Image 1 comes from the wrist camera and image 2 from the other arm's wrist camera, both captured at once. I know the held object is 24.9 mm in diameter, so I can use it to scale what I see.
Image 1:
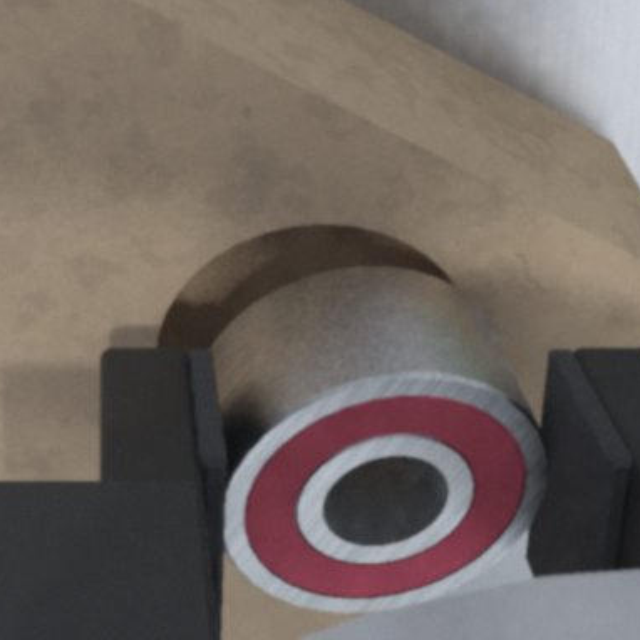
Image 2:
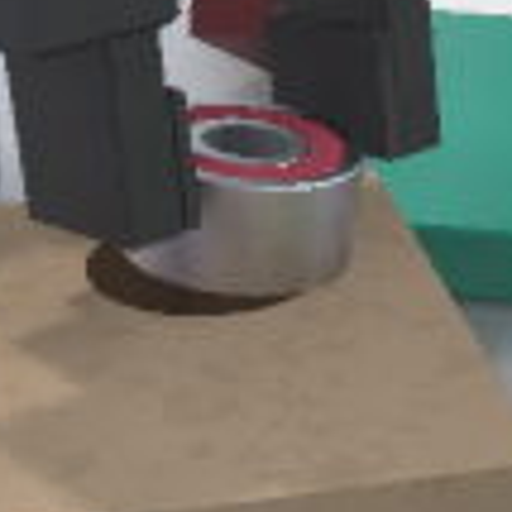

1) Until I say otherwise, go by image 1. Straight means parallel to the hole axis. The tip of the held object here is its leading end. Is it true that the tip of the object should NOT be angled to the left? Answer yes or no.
yes
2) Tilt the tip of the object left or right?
Right
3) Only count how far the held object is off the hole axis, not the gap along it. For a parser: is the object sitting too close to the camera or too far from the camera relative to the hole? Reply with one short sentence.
It is too far from the camera.
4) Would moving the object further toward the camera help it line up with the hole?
Yes
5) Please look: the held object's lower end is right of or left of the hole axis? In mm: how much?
2.0 mm right
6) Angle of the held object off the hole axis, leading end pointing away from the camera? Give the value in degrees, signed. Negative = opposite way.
-5
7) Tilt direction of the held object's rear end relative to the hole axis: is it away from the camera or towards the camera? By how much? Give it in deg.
5° away
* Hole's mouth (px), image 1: (313, 356)
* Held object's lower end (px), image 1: (346, 387)
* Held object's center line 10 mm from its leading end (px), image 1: (379, 482)
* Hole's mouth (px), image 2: (207, 262)
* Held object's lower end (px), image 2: (236, 244)
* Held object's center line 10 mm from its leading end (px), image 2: (244, 157)
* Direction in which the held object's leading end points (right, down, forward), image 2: [-0.15, 0.91, 0.38]
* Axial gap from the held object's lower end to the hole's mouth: 1.8 mm
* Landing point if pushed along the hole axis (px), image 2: (236, 260)
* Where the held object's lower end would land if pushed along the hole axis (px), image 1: (343, 373)
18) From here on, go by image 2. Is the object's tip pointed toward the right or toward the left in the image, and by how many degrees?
Toward the left, 7°
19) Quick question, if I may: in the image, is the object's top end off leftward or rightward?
It is off 7° rightward.
